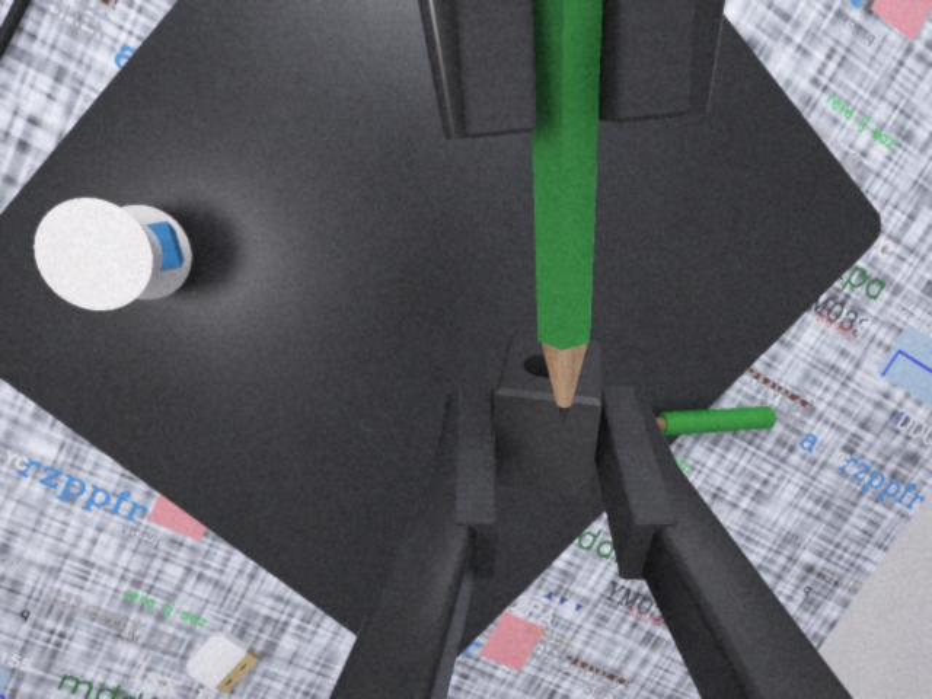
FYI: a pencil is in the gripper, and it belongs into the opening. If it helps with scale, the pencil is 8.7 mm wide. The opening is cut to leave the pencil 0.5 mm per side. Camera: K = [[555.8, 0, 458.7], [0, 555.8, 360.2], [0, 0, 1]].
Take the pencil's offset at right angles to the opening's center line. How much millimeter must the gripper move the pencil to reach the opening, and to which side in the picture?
4.2 mm to the left

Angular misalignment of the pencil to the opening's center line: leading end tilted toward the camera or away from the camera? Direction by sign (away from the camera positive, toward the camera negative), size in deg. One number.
8

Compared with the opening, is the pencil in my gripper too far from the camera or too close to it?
It's too close to the camera.
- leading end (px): (563, 422)
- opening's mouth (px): (546, 365)
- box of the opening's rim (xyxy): [523, 354, 569, 377]
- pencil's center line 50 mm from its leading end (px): (565, 116)
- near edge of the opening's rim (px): (544, 377)
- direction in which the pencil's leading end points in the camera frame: [0.11, 0.79, 0.60]
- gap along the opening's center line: 2.6 mm
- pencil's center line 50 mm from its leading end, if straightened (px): (597, 105)
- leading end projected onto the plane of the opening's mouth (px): (562, 434)
